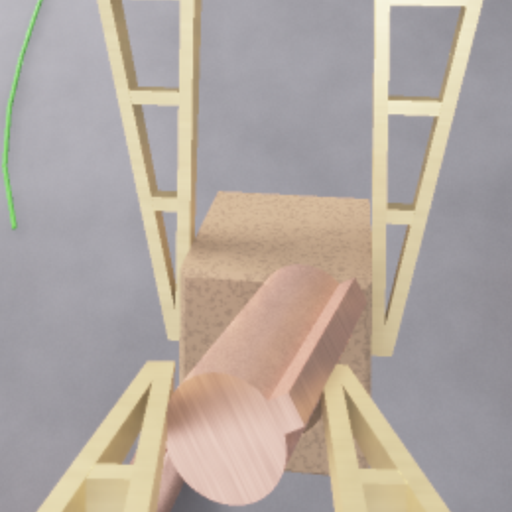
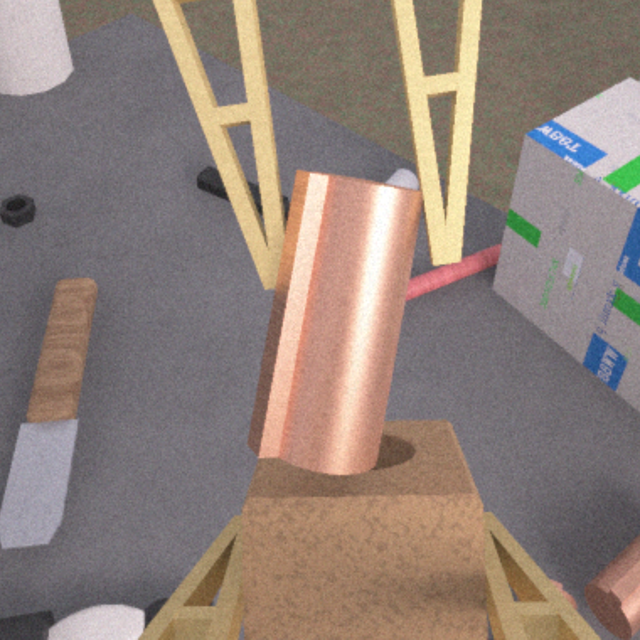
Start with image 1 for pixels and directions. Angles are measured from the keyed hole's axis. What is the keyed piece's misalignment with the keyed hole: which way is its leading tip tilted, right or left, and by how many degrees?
Right, 12 degrees
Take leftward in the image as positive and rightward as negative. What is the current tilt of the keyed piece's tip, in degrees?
-12°
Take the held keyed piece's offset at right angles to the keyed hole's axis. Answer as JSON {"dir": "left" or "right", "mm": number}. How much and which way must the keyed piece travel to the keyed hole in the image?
{"dir": "left", "mm": 3.6}
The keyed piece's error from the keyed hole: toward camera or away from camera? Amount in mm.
Toward camera, 19.9 mm.
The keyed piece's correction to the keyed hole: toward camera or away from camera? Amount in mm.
Away from camera, 19.9 mm.
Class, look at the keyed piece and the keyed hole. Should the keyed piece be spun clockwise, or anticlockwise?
clockwise
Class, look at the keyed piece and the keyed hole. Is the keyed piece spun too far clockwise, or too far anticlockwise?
anticlockwise
